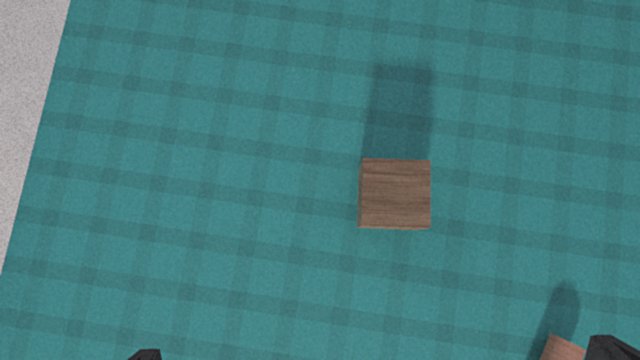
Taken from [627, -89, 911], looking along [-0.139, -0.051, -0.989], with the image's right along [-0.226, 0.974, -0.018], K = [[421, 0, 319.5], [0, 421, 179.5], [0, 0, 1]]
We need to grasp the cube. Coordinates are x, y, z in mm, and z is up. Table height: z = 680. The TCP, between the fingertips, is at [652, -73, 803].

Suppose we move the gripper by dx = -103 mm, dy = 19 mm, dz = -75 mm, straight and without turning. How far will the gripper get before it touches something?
All the way

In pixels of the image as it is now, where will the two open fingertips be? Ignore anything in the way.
[331, 93] and [559, 84]

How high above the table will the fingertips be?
49 mm

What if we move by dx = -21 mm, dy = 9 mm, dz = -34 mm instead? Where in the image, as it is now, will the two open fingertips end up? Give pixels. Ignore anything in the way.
[248, 276] and [559, 265]

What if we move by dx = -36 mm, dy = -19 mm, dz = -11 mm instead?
[150, 208] and [512, 195]

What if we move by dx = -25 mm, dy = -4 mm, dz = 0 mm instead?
[175, 258] and [582, 244]

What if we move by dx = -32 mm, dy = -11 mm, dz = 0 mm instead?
[156, 224] and [558, 210]
